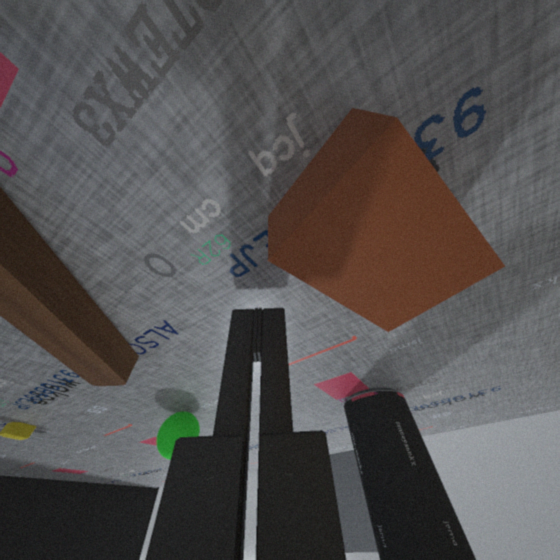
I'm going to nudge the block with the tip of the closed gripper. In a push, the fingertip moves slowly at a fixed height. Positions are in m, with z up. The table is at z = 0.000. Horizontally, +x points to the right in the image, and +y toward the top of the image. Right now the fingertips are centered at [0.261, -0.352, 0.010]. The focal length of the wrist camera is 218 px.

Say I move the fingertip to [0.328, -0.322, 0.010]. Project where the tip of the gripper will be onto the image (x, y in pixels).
[389, 270]

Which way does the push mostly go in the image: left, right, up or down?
right

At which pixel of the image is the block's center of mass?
[373, 238]

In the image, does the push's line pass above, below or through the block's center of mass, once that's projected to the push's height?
Below it

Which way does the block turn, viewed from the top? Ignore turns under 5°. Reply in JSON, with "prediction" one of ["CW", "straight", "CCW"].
{"prediction": "CCW"}

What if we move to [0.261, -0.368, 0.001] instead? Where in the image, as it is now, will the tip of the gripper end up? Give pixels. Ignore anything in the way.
[260, 318]
